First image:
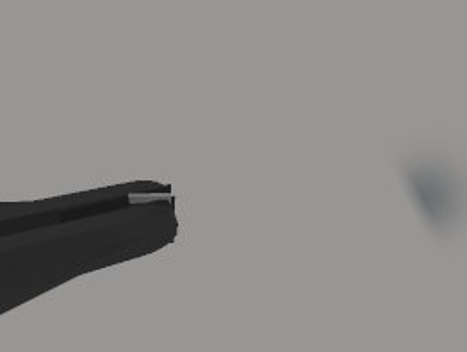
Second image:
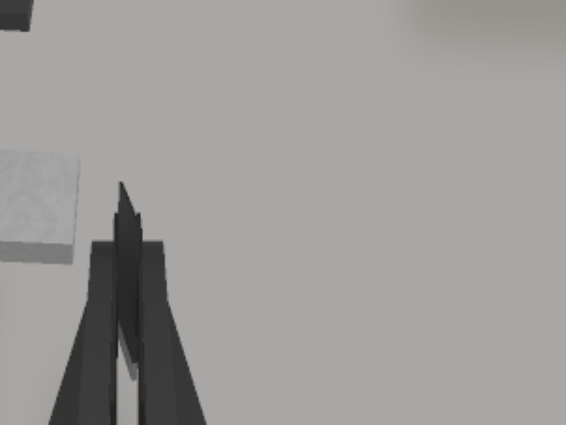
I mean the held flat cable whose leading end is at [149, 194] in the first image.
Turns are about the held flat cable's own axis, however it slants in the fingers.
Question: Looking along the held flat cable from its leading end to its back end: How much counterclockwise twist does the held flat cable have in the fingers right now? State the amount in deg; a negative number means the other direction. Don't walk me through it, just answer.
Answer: -17

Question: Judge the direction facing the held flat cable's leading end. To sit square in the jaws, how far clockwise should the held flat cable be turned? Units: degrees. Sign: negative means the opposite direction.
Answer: -17

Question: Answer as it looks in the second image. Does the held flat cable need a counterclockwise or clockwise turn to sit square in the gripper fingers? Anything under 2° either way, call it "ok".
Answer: Clockwise
